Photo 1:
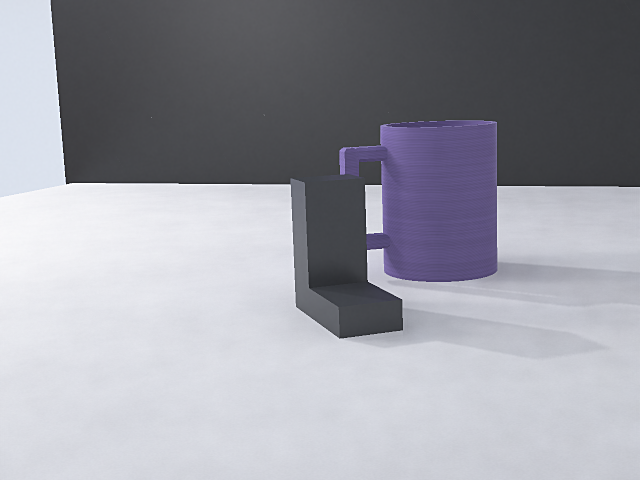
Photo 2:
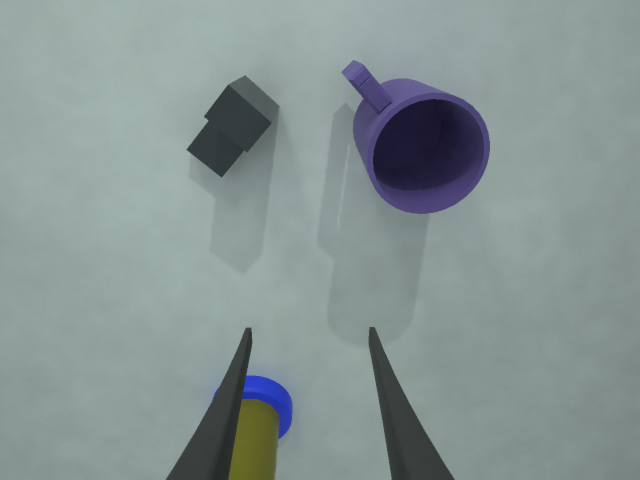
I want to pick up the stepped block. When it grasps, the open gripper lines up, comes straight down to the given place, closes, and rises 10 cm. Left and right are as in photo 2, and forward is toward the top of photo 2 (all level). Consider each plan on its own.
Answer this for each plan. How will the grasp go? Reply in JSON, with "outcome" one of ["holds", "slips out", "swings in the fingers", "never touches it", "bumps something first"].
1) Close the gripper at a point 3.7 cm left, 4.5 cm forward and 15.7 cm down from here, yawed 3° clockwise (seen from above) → {"outcome": "slips out"}
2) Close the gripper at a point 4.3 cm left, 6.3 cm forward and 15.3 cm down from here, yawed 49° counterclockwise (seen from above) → {"outcome": "holds"}
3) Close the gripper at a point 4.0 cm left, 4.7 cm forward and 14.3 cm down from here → {"outcome": "slips out"}
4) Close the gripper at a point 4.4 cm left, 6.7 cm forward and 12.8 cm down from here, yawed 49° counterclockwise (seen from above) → {"outcome": "never touches it"}
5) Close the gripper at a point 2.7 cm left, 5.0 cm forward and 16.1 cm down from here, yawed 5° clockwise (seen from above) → {"outcome": "bumps something first"}
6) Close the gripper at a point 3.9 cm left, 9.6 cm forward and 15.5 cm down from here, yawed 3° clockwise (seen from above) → {"outcome": "never touches it"}
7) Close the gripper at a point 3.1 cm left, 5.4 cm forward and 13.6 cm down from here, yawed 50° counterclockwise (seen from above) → {"outcome": "holds"}
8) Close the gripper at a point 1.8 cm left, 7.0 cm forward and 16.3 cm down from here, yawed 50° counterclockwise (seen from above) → {"outcome": "bumps something first"}
